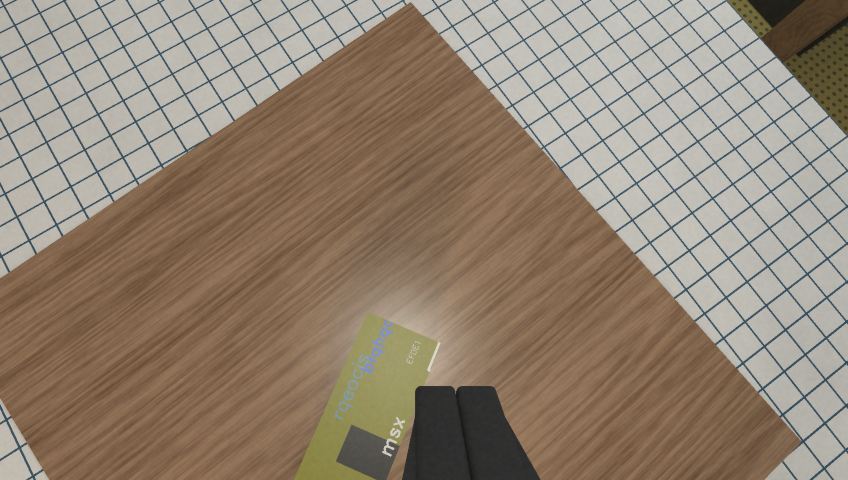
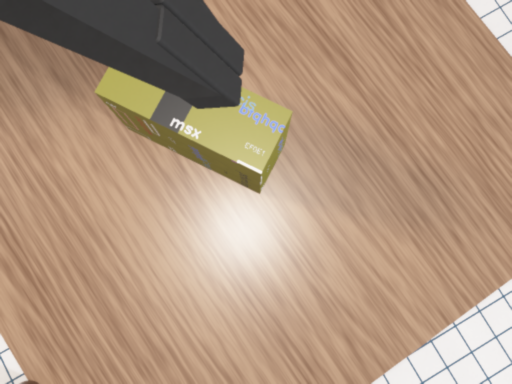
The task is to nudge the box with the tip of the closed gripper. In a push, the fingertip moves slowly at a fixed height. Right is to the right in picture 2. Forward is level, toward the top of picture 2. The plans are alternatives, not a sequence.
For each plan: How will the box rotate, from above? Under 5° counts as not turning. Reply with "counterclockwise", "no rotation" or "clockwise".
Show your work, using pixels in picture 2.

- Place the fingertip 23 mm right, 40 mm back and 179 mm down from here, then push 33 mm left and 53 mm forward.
Center of mass: (200, 121)
Path: (275, 244) to (225, 164)
The line of the push goes through the center of mass.
The fingertip meets that side 58° from head-on, so it slides along it, and the force ends up right of the center of mass.
That turns it counterclockwise.
Answer: counterclockwise

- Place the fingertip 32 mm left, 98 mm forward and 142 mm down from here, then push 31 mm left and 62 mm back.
Center of mass: (200, 121)
Path: (186, 15) to (132, 111)
Looking along the push, its line passes 36 mm right of the center of mass.
Pushing on the right turns it counterclockwise.
Answer: counterclockwise

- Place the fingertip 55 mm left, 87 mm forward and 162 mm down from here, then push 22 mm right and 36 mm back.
Center of mass: (200, 121)
Path: (154, 46) to (186, 99)
The line of the push goes through the center of mass.
The fingertip meets that side 58° from head-on, so it slides along it, and the force ends up right of the center of mass.
That turns it counterclockwise.
Answer: counterclockwise

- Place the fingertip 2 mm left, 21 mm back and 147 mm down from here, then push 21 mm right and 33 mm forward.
Center of mass: (200, 121)
Path: (235, 208) to (269, 154)
Looking along the push, its line passes 48 mm right of the center of mass.
Pushing on the right turns it counterclockwise.
Answer: counterclockwise
